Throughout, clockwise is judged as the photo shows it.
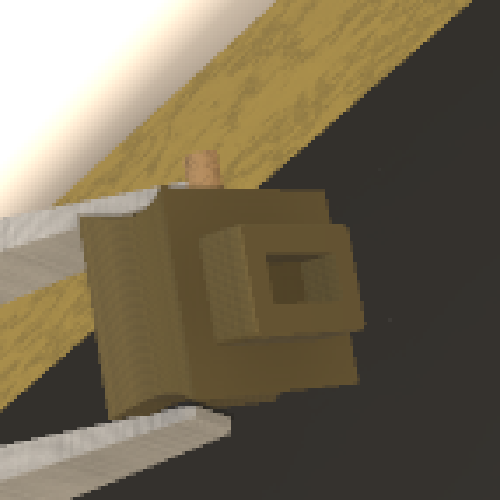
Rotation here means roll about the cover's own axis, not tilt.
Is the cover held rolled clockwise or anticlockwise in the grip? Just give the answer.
Anticlockwise
